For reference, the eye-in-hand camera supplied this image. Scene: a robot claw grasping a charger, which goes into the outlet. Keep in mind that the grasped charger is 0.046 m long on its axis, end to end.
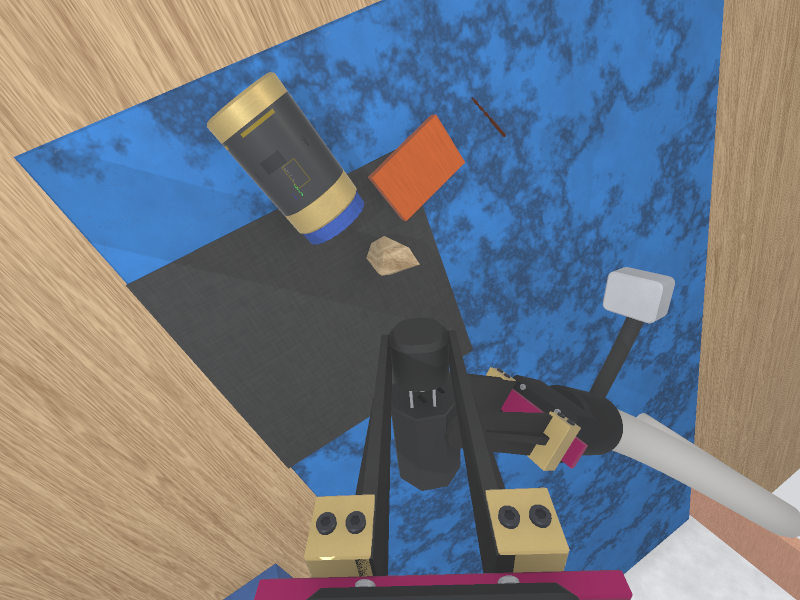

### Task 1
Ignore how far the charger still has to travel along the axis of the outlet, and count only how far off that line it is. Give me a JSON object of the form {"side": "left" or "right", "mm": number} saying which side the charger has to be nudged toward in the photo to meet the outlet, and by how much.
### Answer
{"side": "right", "mm": 2.2}

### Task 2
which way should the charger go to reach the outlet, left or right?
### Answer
right

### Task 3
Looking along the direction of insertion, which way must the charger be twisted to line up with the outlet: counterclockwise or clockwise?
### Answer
counterclockwise

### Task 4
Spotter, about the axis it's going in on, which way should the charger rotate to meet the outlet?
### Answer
Counterclockwise

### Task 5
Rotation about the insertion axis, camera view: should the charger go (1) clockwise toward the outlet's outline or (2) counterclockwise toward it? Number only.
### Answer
2

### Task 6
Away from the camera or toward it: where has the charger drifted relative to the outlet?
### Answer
Toward it
